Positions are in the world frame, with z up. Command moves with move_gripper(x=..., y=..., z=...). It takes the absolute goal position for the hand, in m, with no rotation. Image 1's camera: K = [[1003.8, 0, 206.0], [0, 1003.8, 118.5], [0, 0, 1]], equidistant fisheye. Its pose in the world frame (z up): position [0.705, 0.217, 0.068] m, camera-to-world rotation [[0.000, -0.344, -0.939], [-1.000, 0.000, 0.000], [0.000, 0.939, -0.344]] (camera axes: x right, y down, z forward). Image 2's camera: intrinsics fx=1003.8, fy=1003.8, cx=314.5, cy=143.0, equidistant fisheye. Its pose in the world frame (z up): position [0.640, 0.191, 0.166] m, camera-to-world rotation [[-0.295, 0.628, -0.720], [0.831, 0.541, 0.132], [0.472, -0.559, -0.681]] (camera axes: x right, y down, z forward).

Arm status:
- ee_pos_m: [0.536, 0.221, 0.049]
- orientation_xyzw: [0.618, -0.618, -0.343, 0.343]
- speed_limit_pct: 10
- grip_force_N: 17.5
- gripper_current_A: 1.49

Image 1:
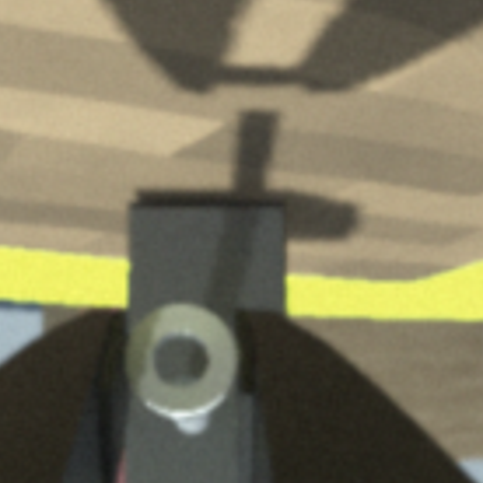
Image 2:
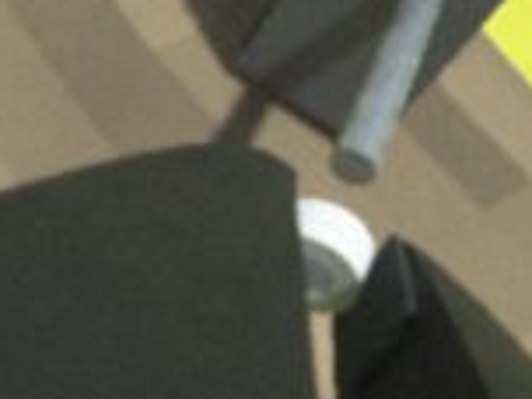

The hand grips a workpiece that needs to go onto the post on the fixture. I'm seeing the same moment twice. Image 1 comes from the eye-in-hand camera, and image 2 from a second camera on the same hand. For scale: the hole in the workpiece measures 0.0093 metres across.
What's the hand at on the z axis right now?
0.049 m

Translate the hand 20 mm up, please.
move_gripper(x=0.536, y=0.221, z=0.069)

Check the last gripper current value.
1.49 A

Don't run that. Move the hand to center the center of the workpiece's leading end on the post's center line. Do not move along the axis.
move_gripper(x=0.536, y=0.220, z=0.054)
